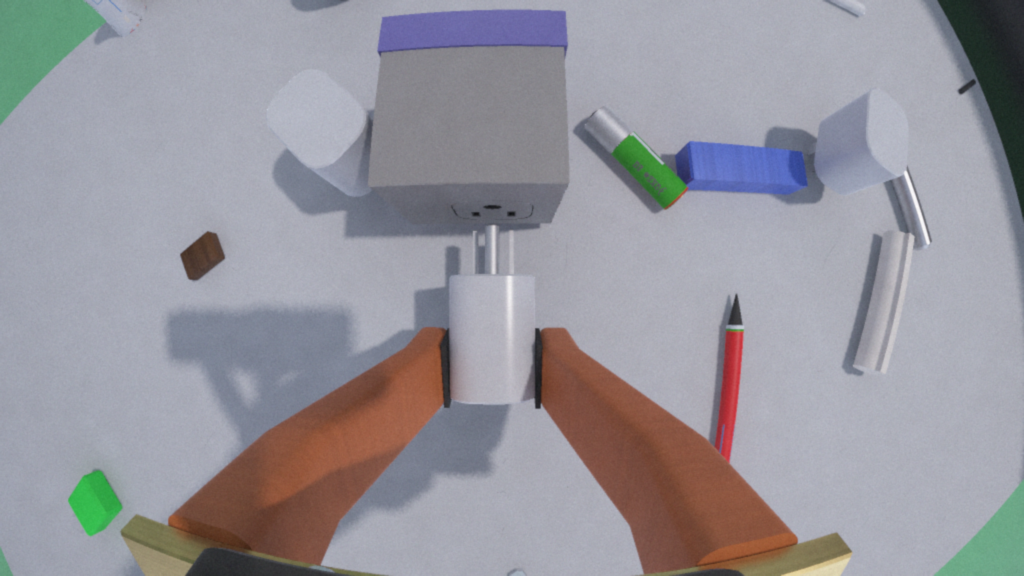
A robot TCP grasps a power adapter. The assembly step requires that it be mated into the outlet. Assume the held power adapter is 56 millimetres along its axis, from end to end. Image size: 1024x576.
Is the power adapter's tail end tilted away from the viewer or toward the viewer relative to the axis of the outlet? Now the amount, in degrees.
Toward, 0.2°
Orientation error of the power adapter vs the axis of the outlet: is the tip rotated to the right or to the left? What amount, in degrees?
Left, 0.3°
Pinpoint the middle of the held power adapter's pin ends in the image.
(492, 228)
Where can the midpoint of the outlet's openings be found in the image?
(493, 211)
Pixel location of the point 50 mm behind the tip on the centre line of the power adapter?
(493, 374)
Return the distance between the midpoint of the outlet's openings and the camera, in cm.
15.4 cm
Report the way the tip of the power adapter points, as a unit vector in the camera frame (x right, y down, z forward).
[-0.01, -1.00, 0.05]
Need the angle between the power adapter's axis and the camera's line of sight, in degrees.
79.4°
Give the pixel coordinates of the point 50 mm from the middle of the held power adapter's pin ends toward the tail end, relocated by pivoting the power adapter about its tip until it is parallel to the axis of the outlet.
(492, 374)
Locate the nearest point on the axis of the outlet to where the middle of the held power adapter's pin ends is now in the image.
(492, 228)
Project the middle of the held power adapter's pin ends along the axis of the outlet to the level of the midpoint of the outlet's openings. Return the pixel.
(493, 210)
